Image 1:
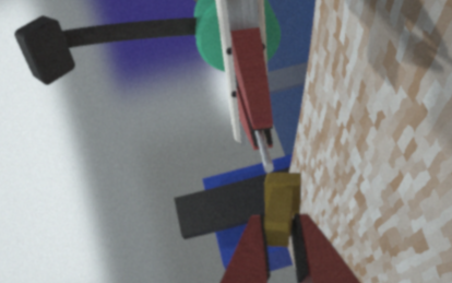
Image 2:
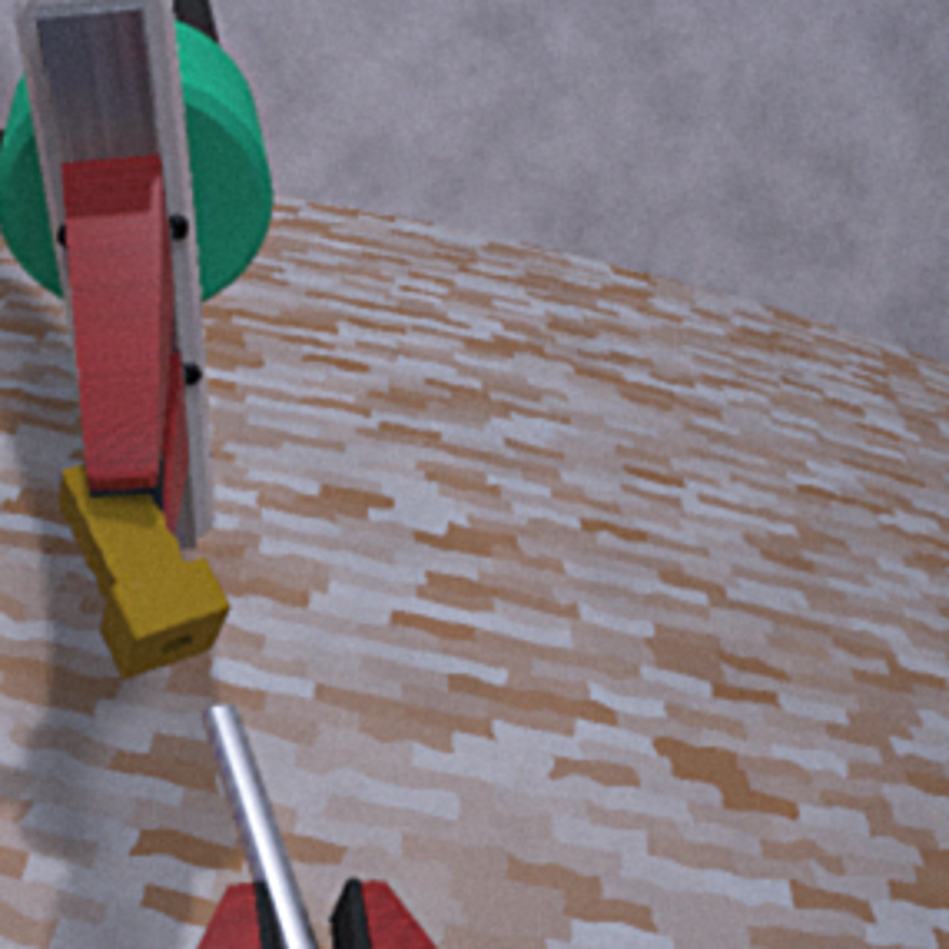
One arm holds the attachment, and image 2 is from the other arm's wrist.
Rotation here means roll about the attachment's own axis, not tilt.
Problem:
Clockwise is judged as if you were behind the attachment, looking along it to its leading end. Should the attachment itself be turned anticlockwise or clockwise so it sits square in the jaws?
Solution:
clockwise
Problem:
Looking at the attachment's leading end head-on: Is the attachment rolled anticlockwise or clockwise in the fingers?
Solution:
clockwise
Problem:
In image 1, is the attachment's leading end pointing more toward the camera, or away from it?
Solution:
away
